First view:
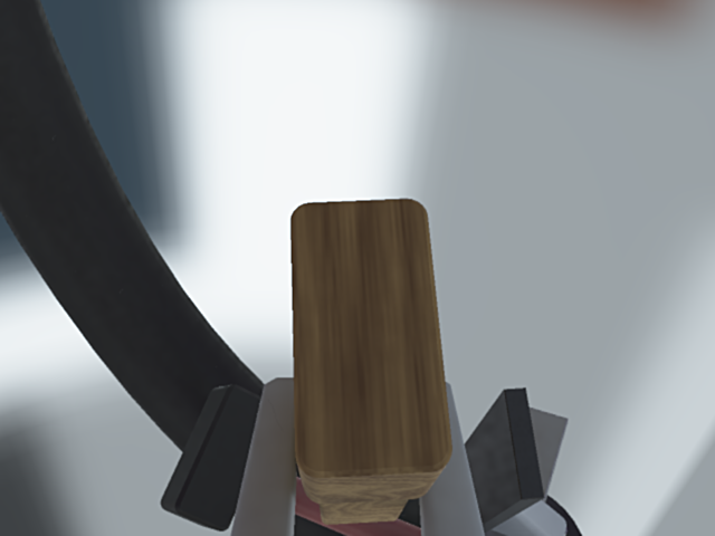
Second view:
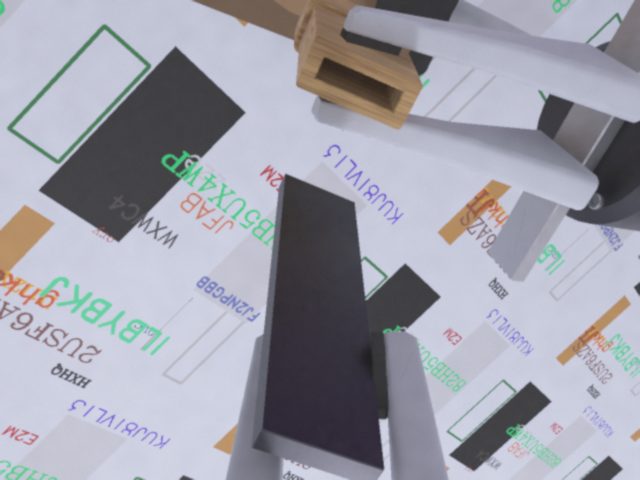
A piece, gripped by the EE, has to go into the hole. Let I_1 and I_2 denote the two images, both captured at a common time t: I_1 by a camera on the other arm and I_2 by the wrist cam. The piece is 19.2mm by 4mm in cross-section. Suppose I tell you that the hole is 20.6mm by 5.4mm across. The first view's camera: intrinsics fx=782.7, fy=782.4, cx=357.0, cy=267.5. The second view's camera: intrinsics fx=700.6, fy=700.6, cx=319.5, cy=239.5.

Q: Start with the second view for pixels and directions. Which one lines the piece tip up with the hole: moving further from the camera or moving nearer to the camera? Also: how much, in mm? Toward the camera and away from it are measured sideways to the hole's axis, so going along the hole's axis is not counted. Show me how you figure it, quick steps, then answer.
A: Tip at (317, 194), hole at (359, 85)
Gap along the axis ≈ 2.0 mm
Pushed straight in, it lands at (317, 190)
Its miss has a component of 101.6 px further from the camera
Scale that way ≈ 3.84 px/mm
Offset = 101.6 / 3.84 = 26.5 mm
So: 26.5 mm nearer

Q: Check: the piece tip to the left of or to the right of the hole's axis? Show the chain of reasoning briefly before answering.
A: Tip at (317, 194), hole at (359, 85)
Gap along the axis ≈ 2.0 mm
Pushed straight in, it lands at (317, 190)
Its miss has a component of 50.4 px to the left
Scale that way ≈ 4.09 px/mm
Offset = 50.4 / 4.09 = 12.3 mm
So: left

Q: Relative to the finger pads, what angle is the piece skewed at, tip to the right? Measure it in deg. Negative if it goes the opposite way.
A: -1

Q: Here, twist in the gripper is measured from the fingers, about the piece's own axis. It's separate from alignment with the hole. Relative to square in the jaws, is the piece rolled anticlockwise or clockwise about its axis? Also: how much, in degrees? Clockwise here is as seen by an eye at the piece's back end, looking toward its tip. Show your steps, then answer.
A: Across its tip, its midline runs from (282, 179) to (351, 208)
Square in the fingers, that would run from (279, 194) to (355, 193)
So it's rolled about 26° clockwise
So: 26° clockwise

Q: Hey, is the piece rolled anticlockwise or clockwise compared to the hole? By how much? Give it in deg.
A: 1° clockwise
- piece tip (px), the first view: (523, 441)
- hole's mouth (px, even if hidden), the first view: (355, 437)
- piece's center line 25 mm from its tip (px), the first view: (497, 467)
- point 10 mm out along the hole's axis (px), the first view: (354, 449)
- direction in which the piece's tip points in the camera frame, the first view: [0.02, -0.41, -0.91]
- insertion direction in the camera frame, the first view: [0.02, -0.41, -0.91]
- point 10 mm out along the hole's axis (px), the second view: (362, 98)
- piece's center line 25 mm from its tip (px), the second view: (317, 243)
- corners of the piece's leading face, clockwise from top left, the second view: (285, 172), (354, 201), (347, 214), (278, 186)
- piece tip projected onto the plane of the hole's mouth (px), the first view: (526, 439)
